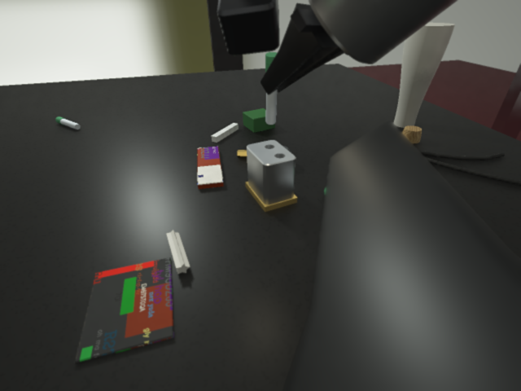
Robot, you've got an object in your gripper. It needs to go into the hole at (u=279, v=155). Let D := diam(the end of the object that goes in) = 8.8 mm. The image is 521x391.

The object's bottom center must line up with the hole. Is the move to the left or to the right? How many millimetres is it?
right, 8.2 mm
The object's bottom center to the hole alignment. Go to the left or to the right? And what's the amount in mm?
right, 8.2 mm
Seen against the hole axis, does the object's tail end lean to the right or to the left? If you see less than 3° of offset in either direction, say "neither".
neither
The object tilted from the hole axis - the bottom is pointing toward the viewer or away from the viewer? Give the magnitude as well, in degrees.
away, 11°
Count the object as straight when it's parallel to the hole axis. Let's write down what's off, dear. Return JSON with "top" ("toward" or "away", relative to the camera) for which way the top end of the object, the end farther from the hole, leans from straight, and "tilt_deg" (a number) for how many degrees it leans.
{"top": "toward", "tilt_deg": 11}
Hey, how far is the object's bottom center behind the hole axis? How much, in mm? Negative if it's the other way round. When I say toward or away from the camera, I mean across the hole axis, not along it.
15.8
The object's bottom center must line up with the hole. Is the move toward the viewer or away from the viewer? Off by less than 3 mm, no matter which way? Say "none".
toward
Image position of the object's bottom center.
[270, 122]
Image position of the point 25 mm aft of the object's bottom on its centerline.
[271, 95]
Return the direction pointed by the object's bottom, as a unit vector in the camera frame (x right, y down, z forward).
[0.00, 0.71, 0.71]
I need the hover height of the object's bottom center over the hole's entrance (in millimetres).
24.6 mm
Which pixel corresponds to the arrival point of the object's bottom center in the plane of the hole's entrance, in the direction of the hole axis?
[270, 148]
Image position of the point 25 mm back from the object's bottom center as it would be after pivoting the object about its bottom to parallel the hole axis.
[270, 93]
